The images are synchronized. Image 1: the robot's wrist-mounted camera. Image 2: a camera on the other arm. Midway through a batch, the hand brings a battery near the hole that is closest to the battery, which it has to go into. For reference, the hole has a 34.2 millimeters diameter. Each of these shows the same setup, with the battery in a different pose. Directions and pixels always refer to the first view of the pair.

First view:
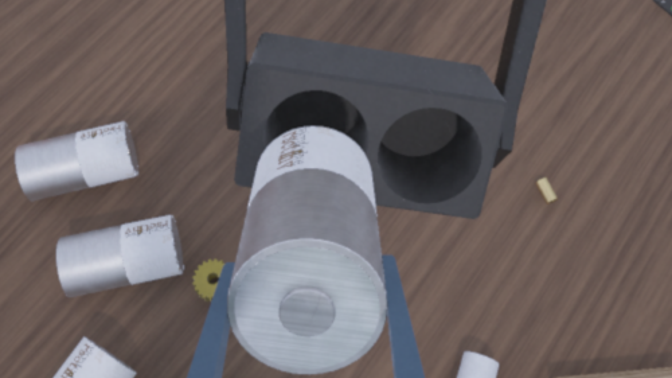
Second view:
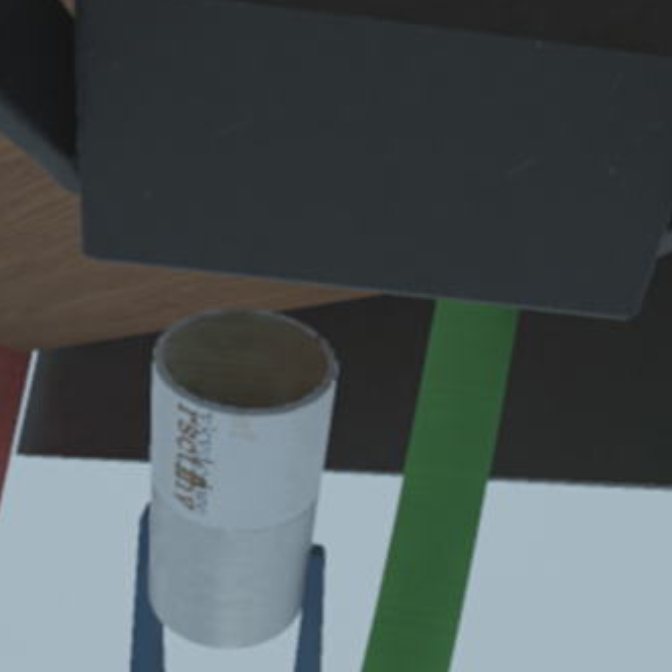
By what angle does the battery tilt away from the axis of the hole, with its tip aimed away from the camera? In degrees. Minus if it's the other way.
0
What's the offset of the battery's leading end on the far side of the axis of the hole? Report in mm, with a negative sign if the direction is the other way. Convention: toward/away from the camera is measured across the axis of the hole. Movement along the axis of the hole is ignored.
0
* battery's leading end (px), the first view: [313, 180]
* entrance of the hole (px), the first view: [315, 140]

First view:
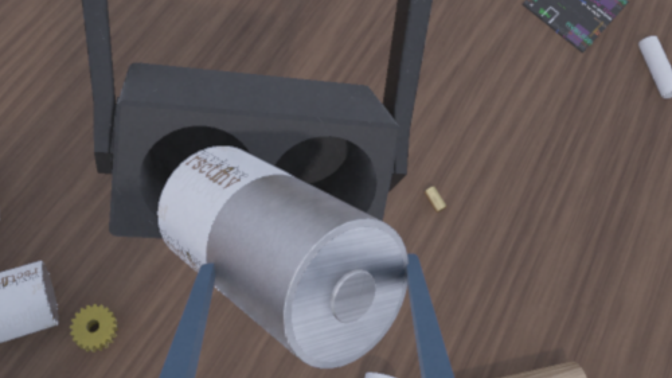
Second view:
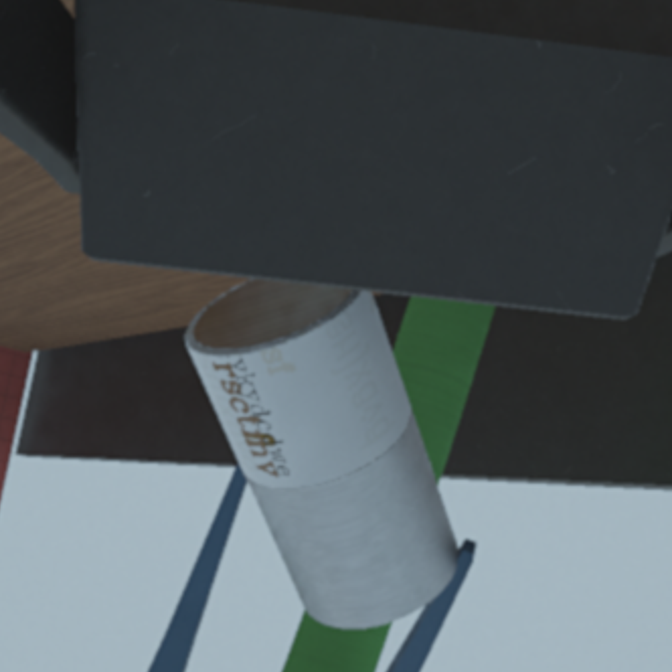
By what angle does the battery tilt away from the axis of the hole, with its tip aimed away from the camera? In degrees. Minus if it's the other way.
5
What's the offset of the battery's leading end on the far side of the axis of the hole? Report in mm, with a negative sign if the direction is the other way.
0
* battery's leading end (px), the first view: [214, 204]
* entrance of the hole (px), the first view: [198, 179]
